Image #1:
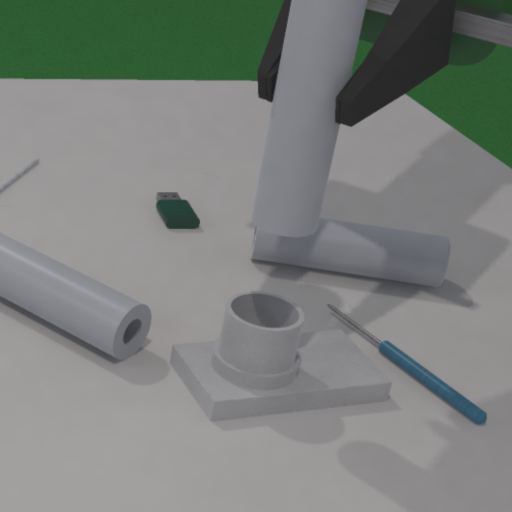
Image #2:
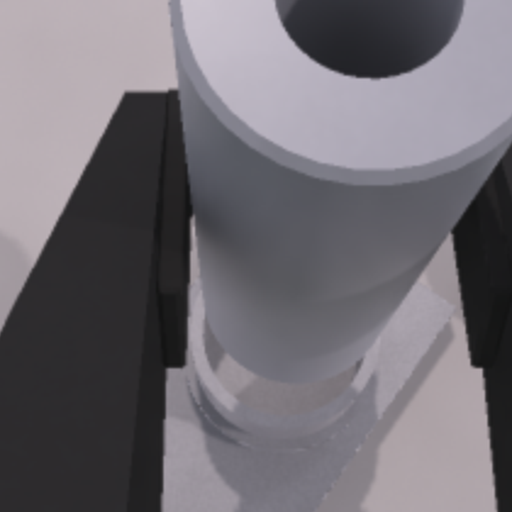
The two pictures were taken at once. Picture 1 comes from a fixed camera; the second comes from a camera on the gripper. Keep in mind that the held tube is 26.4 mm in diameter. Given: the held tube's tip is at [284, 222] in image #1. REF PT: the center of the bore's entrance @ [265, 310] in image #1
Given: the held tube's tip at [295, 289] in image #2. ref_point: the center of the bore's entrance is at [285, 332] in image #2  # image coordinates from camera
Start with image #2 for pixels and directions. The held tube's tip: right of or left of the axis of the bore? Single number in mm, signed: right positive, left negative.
0

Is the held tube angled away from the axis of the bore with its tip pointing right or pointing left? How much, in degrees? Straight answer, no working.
0 deg
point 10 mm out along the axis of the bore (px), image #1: [269, 289]
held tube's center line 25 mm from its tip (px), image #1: [296, 163]
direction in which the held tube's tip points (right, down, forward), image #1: [-0.10, 0.85, 0.51]
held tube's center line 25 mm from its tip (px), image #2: [306, 248]
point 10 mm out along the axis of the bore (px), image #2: [287, 321]
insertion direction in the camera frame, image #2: [0.00, 0.29, 0.96]
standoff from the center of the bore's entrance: 40 mm
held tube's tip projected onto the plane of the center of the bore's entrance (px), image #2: [285, 336]
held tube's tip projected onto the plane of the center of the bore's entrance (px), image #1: [265, 309]

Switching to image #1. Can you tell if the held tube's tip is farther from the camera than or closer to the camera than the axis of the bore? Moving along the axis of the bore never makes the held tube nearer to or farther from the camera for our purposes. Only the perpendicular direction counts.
farther

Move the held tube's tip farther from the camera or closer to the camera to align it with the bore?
closer

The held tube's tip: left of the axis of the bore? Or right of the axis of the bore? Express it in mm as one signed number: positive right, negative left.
0
